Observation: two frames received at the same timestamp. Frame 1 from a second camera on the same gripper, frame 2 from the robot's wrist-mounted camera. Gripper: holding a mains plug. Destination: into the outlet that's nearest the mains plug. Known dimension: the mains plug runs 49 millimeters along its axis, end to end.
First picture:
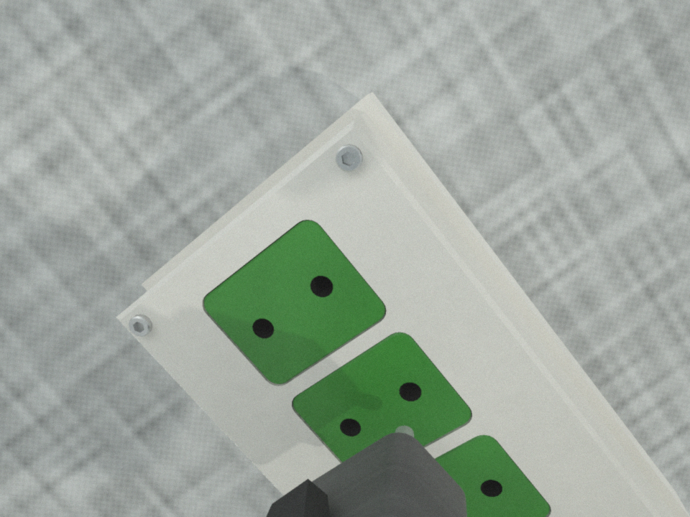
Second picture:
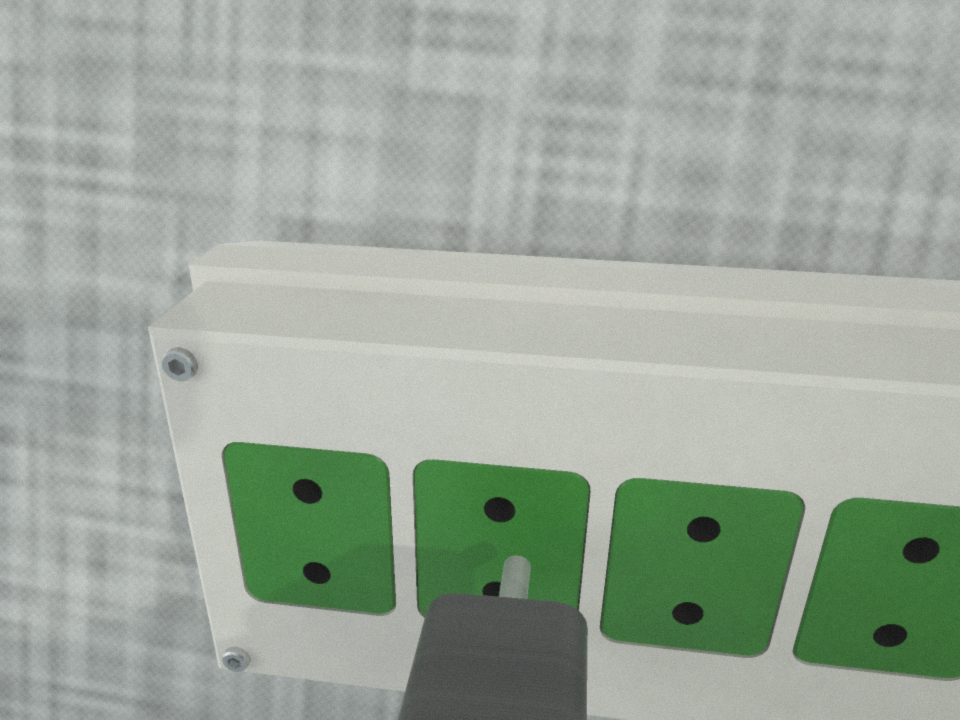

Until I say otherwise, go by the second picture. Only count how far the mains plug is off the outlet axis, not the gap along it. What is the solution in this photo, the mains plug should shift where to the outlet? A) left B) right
A

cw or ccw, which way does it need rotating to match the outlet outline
cw

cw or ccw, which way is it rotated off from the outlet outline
ccw

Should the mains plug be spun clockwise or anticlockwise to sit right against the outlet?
clockwise

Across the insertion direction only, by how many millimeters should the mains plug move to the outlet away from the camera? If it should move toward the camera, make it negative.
-3.9 mm

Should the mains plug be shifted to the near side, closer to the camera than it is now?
Yes

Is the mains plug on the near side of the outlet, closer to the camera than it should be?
No
